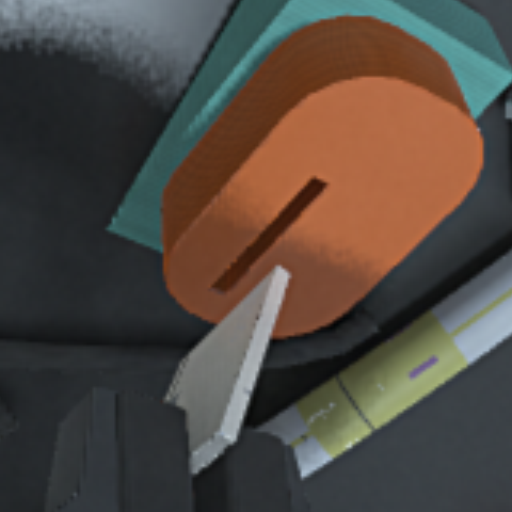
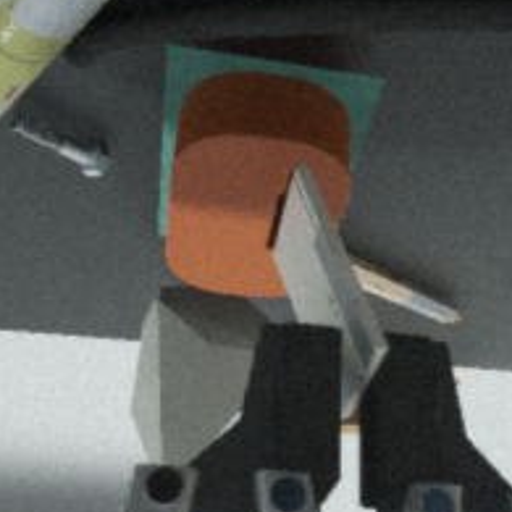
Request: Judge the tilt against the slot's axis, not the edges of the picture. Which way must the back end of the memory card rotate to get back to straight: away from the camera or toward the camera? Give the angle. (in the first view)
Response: Away from the camera, 13°

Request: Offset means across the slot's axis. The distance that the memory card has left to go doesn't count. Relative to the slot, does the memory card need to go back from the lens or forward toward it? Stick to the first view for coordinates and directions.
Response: Forward toward the lens, 7.6 mm.

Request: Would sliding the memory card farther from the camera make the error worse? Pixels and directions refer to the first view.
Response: Yes

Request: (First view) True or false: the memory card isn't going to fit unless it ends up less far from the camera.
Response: True

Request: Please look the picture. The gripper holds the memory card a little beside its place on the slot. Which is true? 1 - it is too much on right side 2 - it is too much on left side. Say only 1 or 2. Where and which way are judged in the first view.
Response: 2

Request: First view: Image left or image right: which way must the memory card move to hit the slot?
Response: Image right

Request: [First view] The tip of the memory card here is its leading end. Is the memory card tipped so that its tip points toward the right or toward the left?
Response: Its tip points toward the right.
